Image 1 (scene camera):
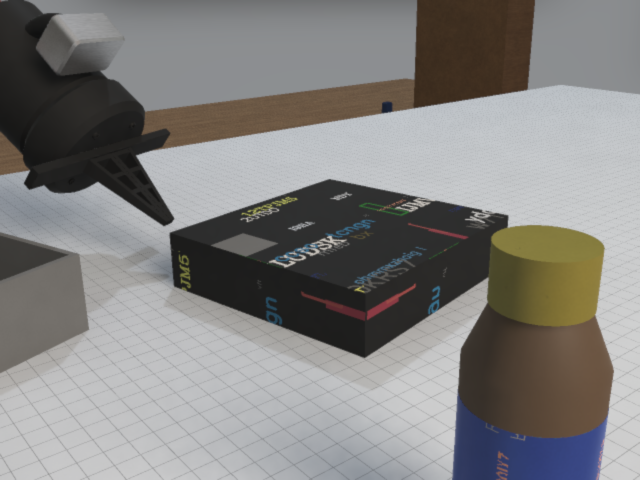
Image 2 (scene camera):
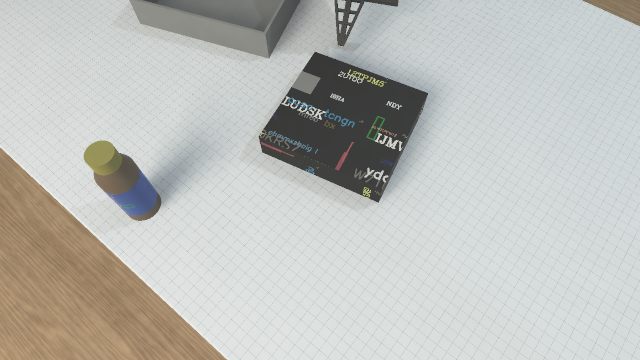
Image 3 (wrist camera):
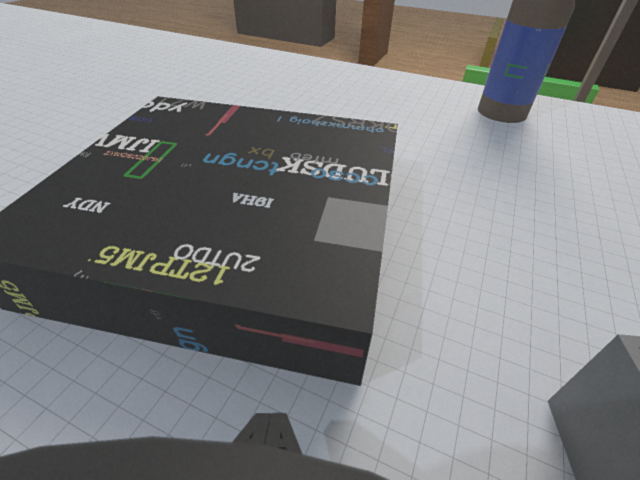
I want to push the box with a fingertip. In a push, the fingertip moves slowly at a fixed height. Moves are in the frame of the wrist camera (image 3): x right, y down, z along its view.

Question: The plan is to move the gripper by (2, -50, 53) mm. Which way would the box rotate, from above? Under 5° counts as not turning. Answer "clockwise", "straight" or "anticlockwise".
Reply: anticlockwise
